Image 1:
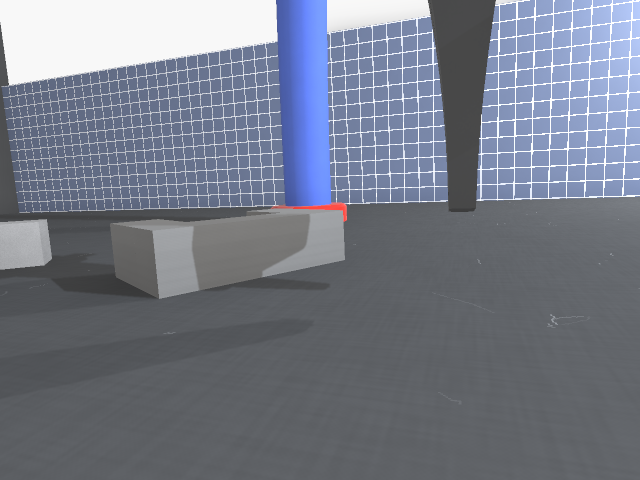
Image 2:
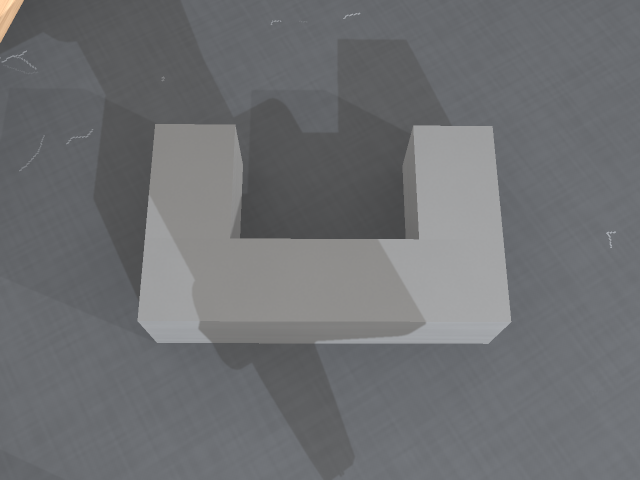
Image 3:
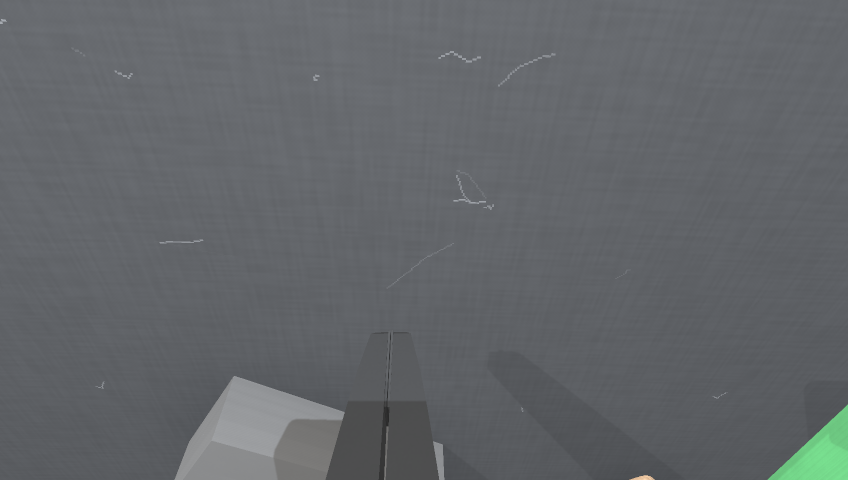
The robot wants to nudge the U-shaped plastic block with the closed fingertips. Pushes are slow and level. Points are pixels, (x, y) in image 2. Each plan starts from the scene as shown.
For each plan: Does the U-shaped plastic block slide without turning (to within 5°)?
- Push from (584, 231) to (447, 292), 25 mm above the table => No.
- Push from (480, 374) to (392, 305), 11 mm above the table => No.
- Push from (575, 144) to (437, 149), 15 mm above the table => No.
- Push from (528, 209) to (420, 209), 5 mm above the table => No.
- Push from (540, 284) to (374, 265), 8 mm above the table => Yes.
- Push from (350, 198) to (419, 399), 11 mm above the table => No.
